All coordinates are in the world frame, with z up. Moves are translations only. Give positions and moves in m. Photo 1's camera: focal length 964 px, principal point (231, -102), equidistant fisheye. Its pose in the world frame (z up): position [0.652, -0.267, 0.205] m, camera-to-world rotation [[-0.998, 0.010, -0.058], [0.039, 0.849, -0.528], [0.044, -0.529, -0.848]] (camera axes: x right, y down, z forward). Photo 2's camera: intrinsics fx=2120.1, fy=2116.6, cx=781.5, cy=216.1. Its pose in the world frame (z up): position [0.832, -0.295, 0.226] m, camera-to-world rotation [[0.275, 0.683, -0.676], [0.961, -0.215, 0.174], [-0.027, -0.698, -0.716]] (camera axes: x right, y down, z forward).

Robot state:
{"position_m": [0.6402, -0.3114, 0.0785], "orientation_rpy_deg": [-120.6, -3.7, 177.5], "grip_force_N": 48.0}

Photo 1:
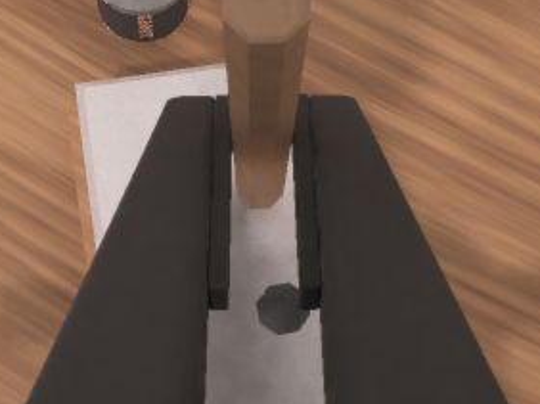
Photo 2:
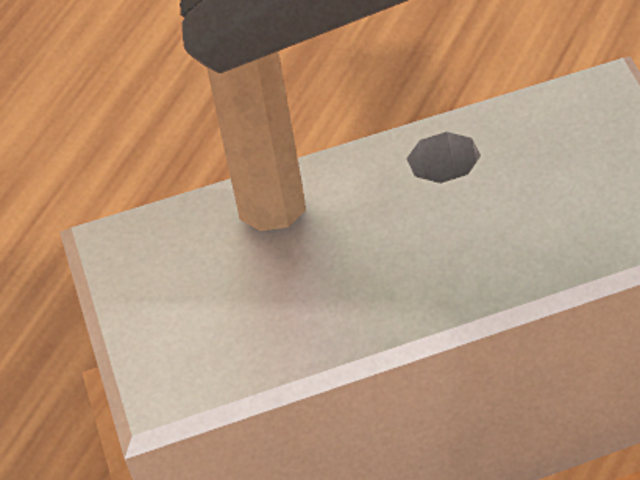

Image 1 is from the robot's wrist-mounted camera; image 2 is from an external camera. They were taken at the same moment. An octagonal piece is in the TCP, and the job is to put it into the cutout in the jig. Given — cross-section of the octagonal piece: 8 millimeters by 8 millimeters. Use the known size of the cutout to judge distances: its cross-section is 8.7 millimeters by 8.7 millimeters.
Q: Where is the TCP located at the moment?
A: [0.6402, -0.3114, 0.0785]

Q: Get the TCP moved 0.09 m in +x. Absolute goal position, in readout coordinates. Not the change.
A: [0.7302, -0.3114, 0.0785]

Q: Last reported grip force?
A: 48.0 N

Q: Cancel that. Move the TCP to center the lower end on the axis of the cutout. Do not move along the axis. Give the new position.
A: [0.6373, -0.2896, 0.0785]
